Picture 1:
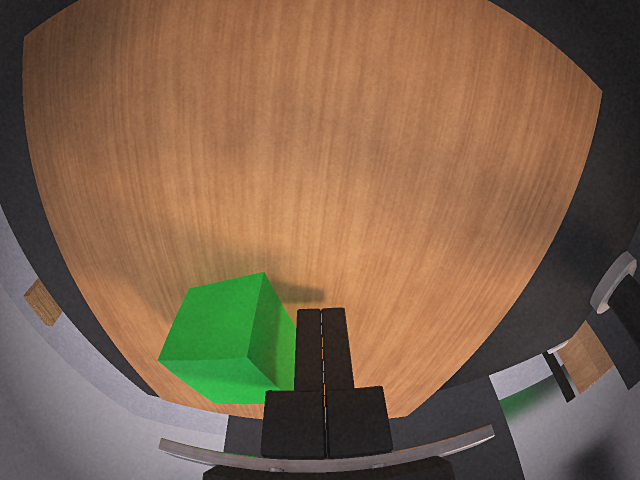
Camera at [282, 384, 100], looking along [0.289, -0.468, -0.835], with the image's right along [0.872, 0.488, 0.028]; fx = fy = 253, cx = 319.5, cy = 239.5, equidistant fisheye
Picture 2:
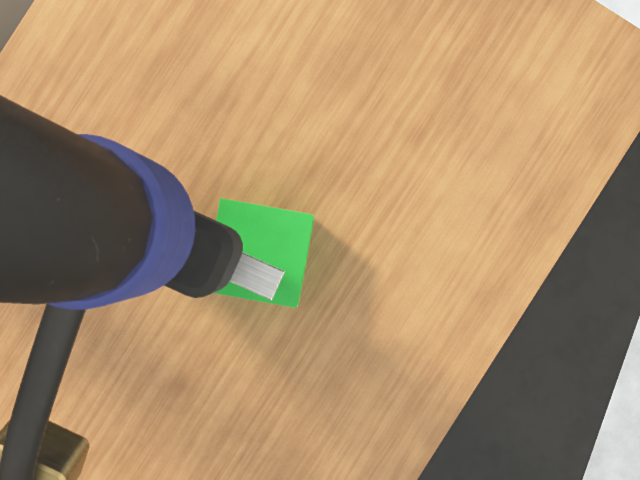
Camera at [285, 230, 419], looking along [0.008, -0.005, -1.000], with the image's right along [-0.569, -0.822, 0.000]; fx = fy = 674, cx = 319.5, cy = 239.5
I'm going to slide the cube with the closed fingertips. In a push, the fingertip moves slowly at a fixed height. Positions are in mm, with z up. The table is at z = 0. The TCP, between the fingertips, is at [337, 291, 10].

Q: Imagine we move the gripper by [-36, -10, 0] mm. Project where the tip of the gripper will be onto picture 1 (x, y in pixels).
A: [253, 302]

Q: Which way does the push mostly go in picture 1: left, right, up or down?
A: left

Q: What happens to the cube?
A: It slides, and turns counterclockwise by about 30° (seen from above).
